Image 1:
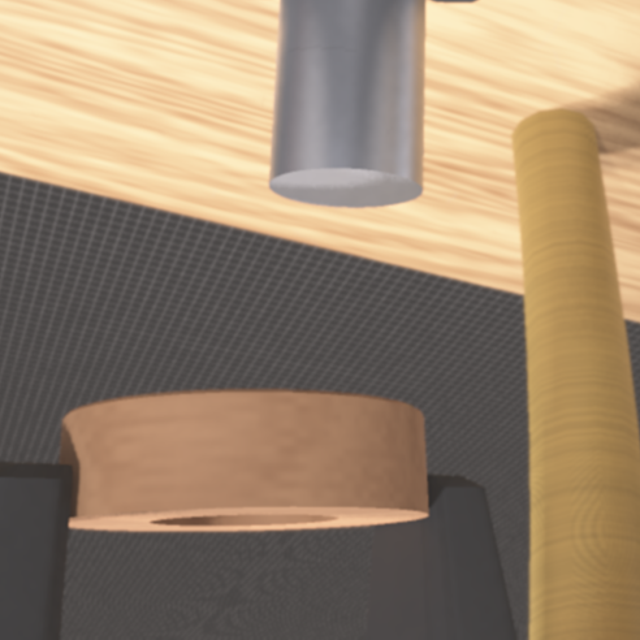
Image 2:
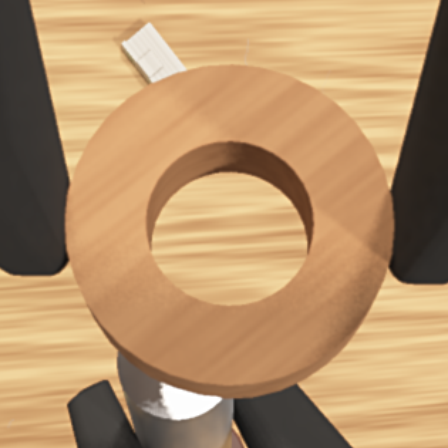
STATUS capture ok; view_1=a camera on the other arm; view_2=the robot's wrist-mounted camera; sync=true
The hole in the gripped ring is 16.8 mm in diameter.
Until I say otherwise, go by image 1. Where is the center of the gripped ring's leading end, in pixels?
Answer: [246, 419]
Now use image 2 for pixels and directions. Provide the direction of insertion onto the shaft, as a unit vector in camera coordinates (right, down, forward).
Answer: [-0.02, 0.21, 0.98]
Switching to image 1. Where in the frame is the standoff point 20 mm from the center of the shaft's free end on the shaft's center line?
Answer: [337, 401]
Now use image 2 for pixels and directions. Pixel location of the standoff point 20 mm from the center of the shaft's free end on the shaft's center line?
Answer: [168, 304]
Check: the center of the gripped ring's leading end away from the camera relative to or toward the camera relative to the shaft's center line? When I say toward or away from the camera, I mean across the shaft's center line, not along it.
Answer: away
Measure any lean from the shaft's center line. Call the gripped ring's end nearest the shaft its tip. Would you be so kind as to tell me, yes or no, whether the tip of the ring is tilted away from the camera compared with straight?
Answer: Yes
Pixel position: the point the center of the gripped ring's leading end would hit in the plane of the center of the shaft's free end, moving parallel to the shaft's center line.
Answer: [228, 318]
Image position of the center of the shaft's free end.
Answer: [175, 361]
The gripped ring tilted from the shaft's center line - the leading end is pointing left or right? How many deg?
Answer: right, 0.5°
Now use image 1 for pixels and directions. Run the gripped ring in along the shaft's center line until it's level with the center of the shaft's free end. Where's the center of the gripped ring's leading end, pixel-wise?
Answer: [260, 192]
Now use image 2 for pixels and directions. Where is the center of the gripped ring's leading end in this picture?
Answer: [229, 248]
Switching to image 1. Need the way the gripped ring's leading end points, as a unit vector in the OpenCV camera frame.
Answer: [-0.03, -0.93, 0.37]
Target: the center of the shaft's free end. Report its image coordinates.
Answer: [345, 189]
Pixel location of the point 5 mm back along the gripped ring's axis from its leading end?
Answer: [245, 475]
